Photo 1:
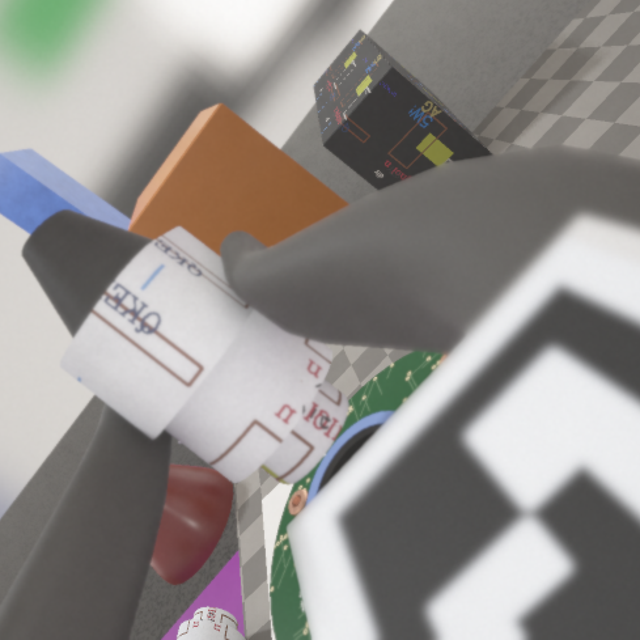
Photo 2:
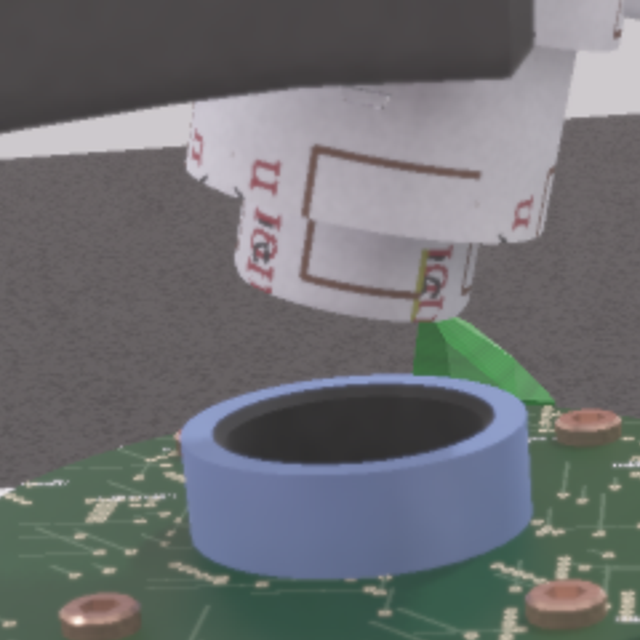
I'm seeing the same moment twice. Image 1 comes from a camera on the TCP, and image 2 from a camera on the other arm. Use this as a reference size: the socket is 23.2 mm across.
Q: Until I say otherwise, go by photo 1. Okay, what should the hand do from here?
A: Swing the grasped piece's rear end 4 degrees toward the bottom of the picture and 13 degrees nearer to the camera, pivoting on its tip. Shift the grasped piece 2 mm toward the bottom of the picture. Then push it straight in.
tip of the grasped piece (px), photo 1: (315, 440)
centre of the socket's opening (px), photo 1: (359, 481)
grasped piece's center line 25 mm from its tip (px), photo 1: (209, 358)
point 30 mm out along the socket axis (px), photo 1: (235, 398)
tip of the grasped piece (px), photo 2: (350, 290)
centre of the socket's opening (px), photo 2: (354, 421)
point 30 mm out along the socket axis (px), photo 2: (324, 77)
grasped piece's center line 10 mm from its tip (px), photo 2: (369, 175)
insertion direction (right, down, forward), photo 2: [0.05, 0.92, 0.40]
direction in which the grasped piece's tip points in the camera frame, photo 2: [-0.19, 0.91, 0.36]
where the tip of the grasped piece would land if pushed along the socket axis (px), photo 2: (361, 426)
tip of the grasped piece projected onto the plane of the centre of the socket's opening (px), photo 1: (363, 473)
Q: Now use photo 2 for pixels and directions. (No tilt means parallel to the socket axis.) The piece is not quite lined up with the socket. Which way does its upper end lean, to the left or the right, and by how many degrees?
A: To the right, 14°
